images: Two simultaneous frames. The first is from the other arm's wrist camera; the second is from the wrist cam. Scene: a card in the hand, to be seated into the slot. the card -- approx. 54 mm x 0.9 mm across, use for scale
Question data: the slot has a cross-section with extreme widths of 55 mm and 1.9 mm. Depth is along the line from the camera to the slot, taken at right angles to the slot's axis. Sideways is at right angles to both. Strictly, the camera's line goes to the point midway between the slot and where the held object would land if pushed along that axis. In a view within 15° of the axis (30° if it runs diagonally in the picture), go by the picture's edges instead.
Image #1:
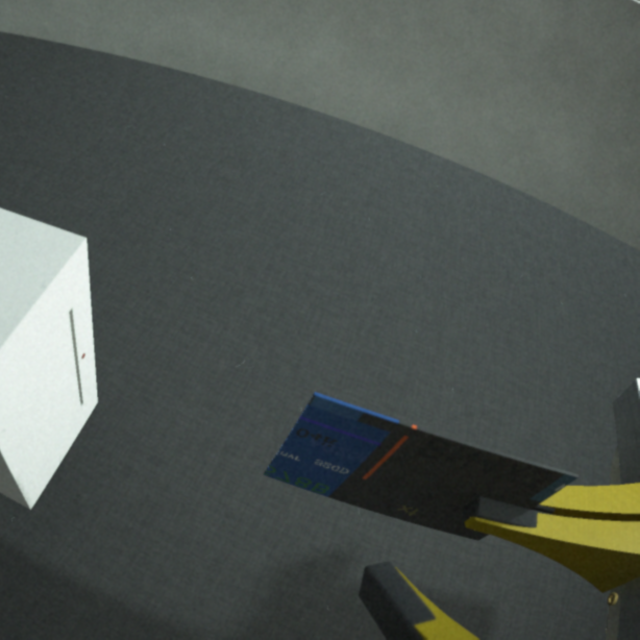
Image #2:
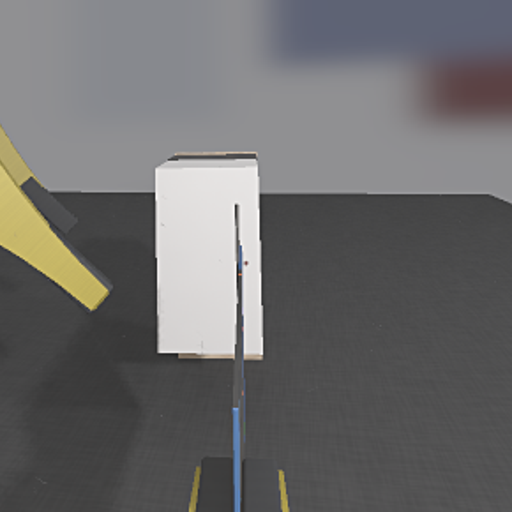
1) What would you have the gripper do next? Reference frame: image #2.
Move the card 2 mm left. Then guide it straight in.
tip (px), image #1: (285,439)
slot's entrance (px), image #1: (77,364)
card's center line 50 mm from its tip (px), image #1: (434,488)
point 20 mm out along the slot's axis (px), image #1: (135,389)
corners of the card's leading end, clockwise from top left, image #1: (312,394), (312,397), (264,473), (264,471)
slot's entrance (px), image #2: (238,262)
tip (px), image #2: (242,328)
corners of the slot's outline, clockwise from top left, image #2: (234,205), (238,205), (241,321), (237,321)
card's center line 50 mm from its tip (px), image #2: (240,431)
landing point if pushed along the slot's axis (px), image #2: (242,262)
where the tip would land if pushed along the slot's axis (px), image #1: (80,359)
